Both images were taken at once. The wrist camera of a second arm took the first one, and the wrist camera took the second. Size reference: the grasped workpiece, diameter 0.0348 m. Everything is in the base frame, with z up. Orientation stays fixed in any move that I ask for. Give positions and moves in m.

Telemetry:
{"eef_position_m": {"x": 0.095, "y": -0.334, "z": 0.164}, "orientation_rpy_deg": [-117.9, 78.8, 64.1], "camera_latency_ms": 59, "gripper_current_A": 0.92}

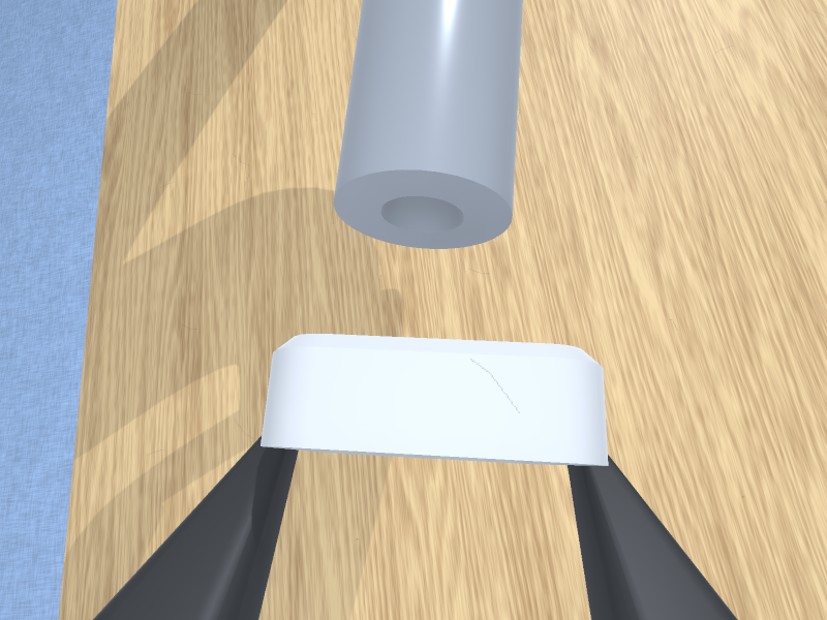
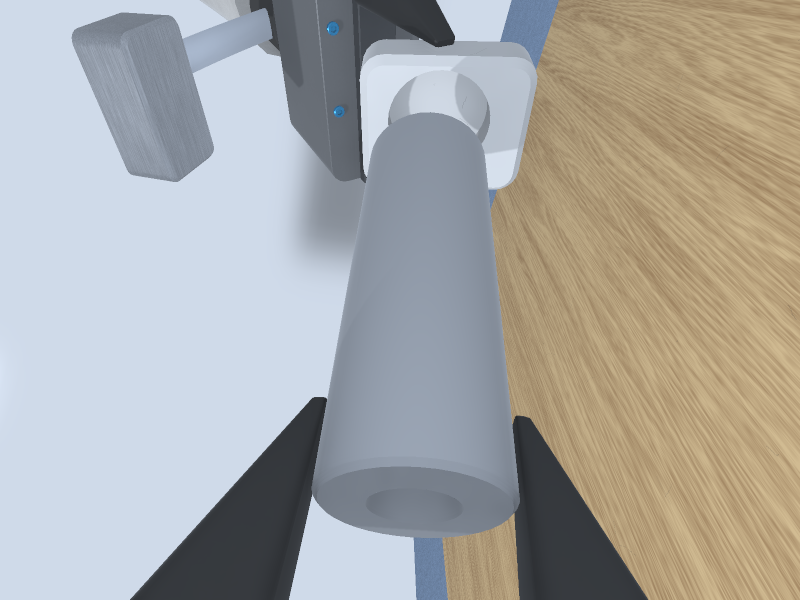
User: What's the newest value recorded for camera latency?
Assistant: 59 ms
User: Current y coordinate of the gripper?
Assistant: -0.334
